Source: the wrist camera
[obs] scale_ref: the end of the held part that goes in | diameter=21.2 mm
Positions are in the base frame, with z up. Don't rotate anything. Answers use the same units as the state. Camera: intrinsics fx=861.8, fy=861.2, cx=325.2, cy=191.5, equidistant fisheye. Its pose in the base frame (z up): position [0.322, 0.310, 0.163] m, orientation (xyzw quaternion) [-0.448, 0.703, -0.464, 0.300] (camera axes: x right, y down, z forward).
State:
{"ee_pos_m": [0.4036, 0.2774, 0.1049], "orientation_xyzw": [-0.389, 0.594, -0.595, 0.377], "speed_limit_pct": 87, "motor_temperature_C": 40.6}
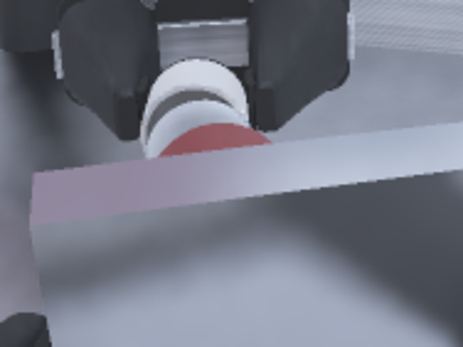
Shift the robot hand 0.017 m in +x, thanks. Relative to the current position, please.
[0.0170, 0.0000, 0.0000]
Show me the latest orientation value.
[-0.389, 0.594, -0.595, 0.377]
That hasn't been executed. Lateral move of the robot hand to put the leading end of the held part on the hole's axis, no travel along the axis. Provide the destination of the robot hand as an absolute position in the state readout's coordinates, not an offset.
[0.4042, 0.2794, 0.0999]
